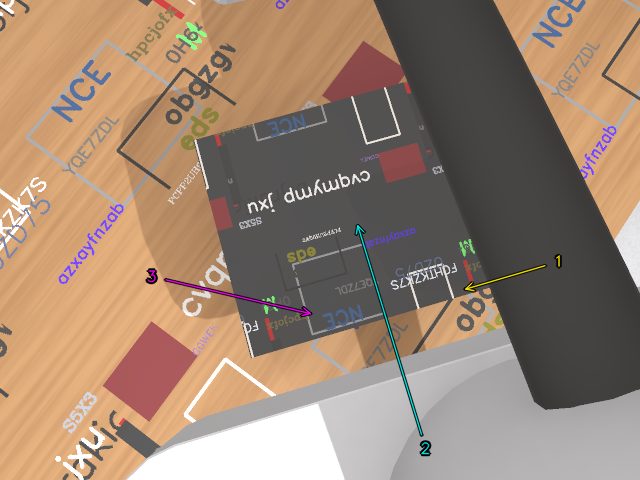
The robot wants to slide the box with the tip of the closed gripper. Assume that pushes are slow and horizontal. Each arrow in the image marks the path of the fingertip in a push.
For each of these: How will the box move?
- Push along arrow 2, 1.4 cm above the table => It slides along with almost no turn.
